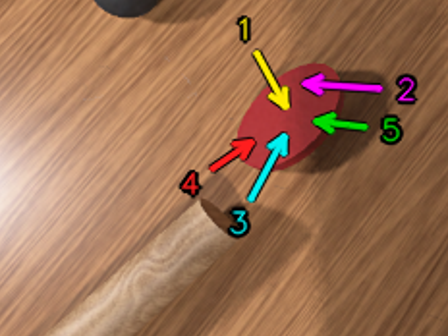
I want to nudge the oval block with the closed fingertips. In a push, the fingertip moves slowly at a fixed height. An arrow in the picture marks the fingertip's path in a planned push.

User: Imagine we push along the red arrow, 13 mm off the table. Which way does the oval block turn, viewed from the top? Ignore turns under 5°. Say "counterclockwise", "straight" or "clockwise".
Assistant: straight
